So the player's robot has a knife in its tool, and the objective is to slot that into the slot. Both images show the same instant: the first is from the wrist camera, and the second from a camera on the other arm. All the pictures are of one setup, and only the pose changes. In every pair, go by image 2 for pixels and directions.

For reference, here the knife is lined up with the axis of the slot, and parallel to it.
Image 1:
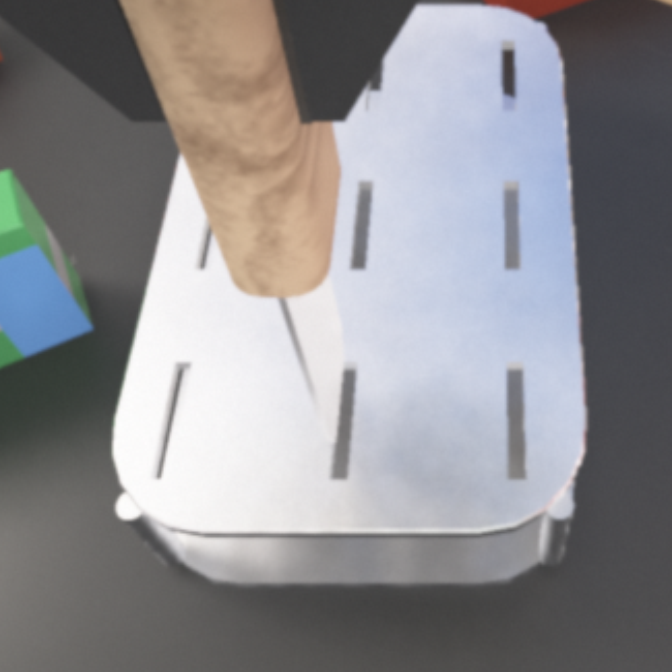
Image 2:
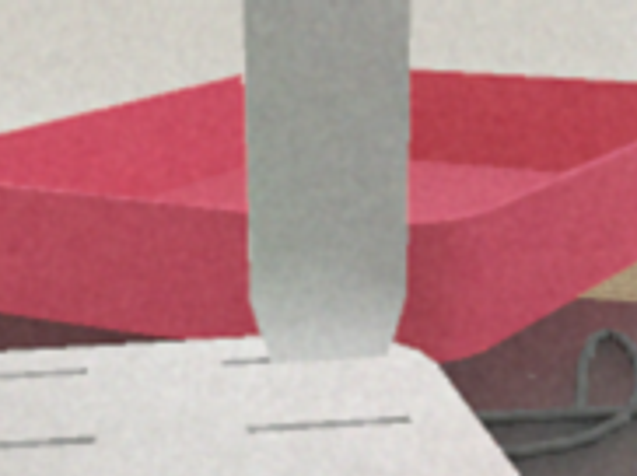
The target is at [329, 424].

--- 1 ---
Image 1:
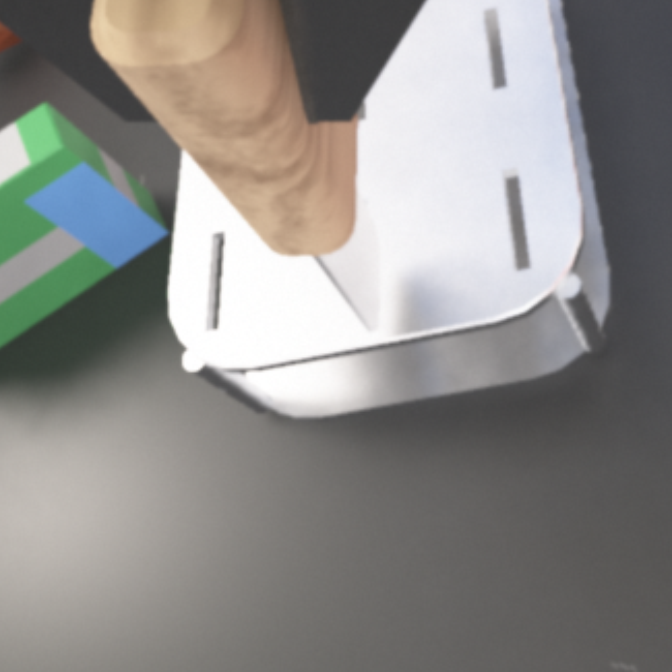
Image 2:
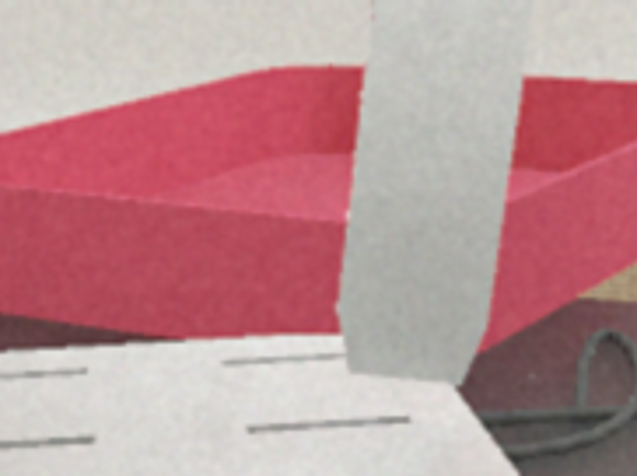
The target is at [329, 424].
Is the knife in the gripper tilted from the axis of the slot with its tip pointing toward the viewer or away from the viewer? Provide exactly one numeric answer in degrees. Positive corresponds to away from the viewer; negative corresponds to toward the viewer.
-12
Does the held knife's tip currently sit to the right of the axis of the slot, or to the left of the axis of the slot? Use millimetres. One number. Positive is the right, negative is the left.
10.0
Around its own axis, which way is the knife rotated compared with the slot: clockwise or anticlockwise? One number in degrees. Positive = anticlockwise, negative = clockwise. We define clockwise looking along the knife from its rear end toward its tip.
-5
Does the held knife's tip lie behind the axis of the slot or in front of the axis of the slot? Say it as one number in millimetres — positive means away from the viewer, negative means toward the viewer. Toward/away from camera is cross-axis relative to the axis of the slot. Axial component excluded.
6.6
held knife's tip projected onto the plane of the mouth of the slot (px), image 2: [403, 408]
